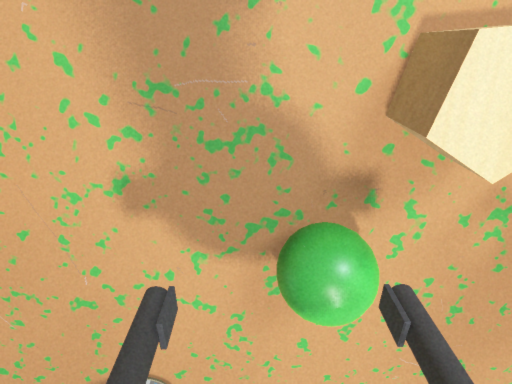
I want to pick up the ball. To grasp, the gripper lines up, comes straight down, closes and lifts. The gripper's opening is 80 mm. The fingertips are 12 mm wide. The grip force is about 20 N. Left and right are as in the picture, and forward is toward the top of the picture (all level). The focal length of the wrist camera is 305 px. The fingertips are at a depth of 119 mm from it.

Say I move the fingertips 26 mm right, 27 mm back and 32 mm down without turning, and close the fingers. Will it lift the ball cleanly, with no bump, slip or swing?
Yes.

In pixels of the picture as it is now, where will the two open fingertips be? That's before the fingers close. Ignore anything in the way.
(245, 289) and (397, 288)
